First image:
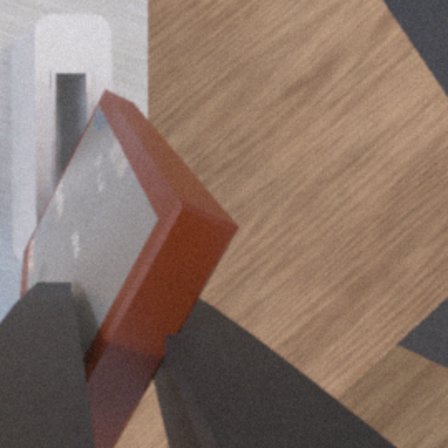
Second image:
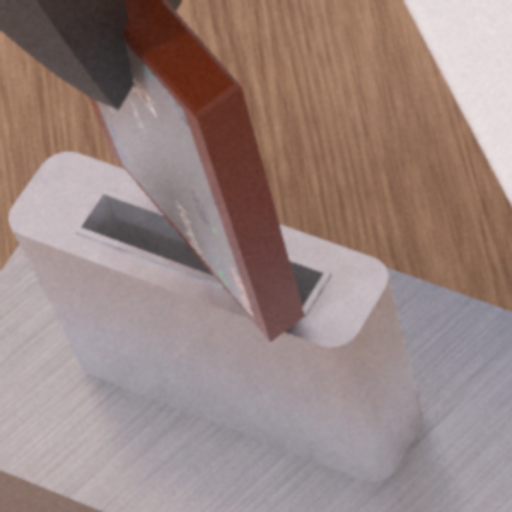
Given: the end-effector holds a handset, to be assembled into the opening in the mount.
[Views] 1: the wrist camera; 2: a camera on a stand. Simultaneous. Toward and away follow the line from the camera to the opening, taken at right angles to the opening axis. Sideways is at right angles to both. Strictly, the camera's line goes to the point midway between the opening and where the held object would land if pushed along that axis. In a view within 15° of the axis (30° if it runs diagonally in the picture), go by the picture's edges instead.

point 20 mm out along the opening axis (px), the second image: x=181, y=198
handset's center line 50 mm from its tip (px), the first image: x=86, y=231
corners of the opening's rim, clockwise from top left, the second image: x=103, y=193, x=324, y=273, x=302, y=308, x=80, y=227
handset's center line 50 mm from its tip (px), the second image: x=175, y=145
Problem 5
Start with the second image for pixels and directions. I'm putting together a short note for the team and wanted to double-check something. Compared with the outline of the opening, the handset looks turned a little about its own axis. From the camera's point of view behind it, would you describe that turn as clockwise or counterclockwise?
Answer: Clockwise
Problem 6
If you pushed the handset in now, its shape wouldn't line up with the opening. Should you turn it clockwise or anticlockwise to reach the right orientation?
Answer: Turn it anticlockwise.
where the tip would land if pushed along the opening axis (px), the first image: x=72, y=176
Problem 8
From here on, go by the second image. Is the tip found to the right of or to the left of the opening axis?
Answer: right
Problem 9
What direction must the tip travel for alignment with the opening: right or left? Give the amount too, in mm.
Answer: left, 2.8 mm
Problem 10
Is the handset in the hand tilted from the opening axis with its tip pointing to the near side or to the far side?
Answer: far side
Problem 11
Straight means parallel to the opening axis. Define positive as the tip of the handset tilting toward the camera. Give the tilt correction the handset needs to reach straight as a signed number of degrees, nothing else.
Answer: 14
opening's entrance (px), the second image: x=200, y=249
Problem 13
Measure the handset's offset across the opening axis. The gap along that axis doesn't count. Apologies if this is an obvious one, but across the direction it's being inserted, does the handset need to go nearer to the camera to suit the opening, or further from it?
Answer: further
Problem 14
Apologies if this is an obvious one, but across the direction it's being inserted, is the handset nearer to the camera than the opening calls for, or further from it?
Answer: nearer
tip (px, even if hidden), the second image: x=208, y=236
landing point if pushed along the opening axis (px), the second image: x=215, y=254
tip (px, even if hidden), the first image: x=76, y=178
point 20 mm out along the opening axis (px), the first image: x=85, y=168
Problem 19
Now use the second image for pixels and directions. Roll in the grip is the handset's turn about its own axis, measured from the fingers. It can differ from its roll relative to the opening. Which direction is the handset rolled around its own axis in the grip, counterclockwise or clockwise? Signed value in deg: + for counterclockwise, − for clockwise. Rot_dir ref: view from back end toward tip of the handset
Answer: -25
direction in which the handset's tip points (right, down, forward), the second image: [-0.01, 0.31, 0.95]
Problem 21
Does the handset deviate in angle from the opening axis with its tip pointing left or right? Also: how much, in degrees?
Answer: 0°
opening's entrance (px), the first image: x=71, y=164
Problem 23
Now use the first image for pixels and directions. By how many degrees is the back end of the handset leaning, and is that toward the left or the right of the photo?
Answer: 10°, toward the left.
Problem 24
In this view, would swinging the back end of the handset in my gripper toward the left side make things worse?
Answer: Yes
